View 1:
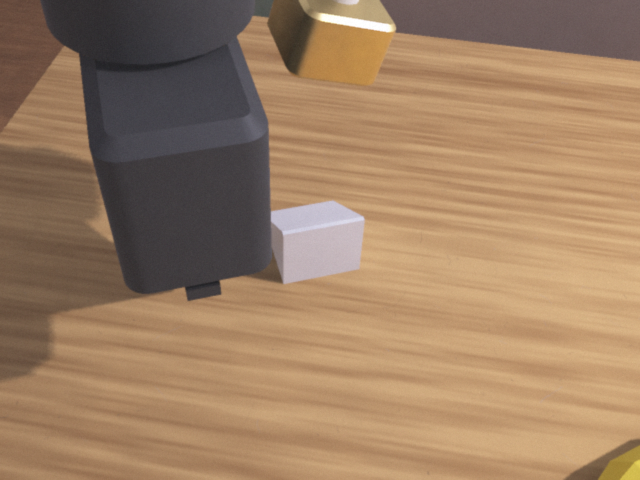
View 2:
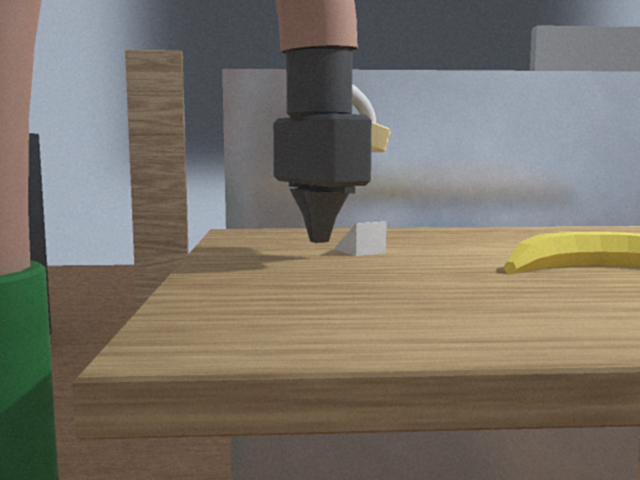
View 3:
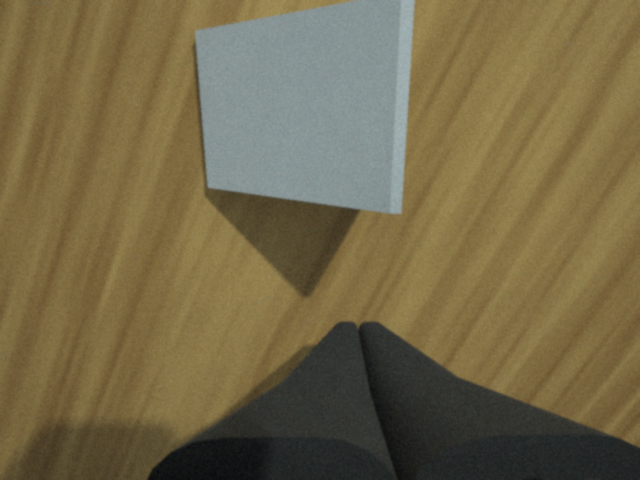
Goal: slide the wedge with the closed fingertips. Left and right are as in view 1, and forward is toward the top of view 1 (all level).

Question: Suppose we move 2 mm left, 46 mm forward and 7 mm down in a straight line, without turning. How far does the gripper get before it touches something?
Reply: All the way
